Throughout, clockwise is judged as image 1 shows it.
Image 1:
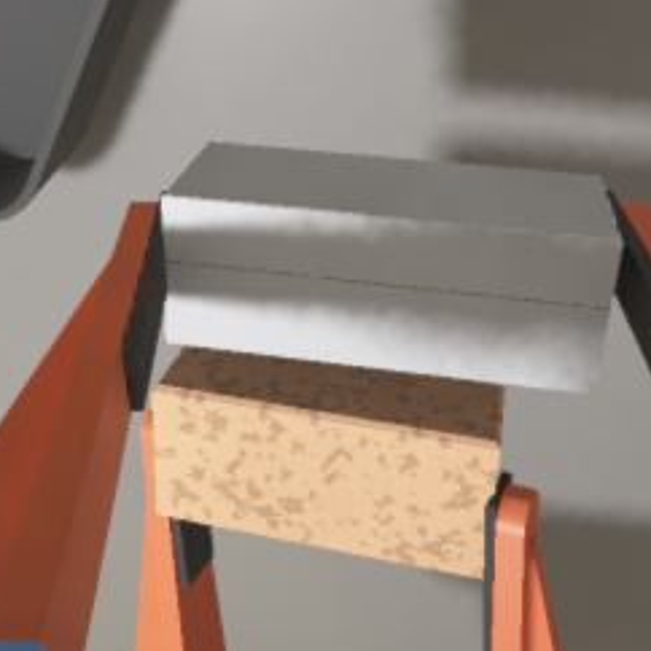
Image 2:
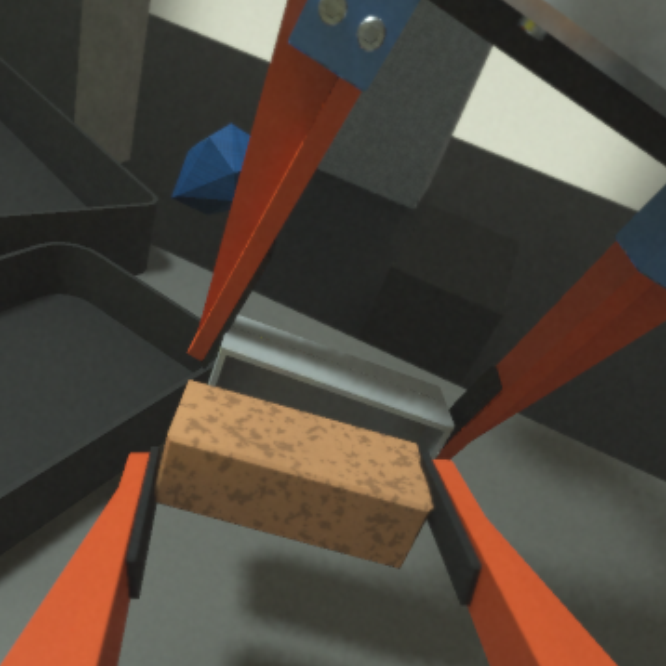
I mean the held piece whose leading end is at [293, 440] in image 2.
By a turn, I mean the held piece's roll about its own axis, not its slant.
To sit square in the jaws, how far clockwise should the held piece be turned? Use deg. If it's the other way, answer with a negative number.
13

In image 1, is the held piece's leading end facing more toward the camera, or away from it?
toward

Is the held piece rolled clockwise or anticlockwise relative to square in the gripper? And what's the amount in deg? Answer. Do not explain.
anticlockwise, 13°
